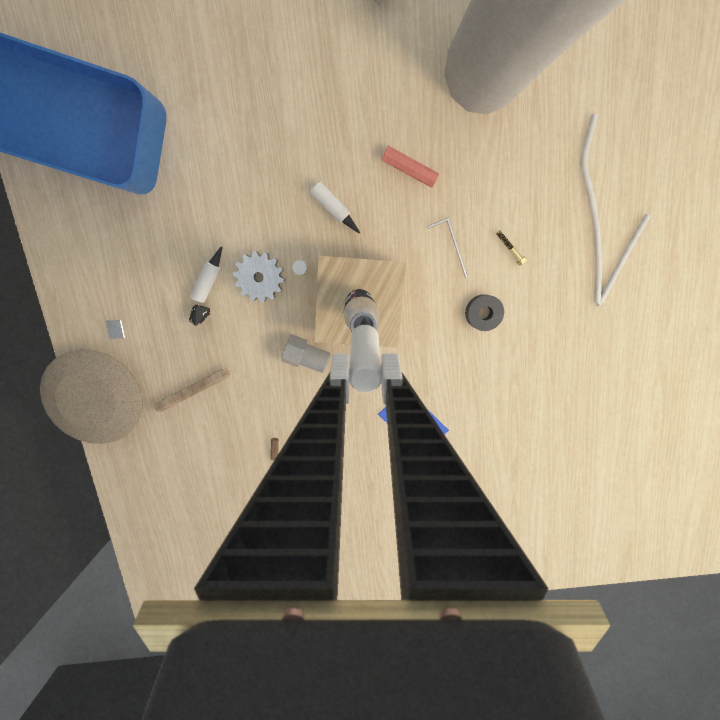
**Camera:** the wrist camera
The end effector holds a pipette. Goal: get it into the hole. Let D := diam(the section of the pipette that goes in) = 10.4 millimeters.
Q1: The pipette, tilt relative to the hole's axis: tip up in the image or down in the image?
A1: up
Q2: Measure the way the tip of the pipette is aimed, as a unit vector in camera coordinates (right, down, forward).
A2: [0.00, -0.54, 0.84]
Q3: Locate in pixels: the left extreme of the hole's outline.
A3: x=353, y=325
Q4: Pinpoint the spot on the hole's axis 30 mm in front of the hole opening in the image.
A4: x=365, y=334
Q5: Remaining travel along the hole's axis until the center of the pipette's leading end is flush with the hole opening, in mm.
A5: Unclear when looking along the axis: probably 0 to 14 mm. A look from the side would help.
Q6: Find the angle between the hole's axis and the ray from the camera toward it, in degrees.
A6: 9°
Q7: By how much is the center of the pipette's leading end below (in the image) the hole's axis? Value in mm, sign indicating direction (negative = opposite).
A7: -4
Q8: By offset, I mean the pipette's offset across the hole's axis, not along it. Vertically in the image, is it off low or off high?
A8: High
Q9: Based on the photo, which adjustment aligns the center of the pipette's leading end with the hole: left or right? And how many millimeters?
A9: 0 mm
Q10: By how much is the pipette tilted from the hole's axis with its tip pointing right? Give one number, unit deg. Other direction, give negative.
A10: 1
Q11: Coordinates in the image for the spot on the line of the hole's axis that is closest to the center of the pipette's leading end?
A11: x=363, y=326
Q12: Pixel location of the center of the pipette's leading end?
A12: x=364, y=319
